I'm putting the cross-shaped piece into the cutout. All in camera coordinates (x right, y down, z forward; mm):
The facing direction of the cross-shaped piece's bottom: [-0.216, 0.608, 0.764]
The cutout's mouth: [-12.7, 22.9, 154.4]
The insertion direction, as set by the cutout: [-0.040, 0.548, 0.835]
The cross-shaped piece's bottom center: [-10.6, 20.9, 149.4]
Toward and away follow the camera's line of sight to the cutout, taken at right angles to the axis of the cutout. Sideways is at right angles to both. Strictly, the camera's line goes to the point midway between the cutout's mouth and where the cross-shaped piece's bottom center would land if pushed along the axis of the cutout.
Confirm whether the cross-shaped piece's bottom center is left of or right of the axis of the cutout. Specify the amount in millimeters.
1.8 mm right

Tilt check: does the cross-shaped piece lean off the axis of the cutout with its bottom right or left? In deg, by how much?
10.6 deg left

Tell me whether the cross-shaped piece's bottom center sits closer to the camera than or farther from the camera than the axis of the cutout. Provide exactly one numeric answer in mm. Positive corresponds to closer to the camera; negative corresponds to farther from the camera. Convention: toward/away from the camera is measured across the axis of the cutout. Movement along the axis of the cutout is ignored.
1.2

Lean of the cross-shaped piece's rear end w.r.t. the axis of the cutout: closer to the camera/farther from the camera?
Farther
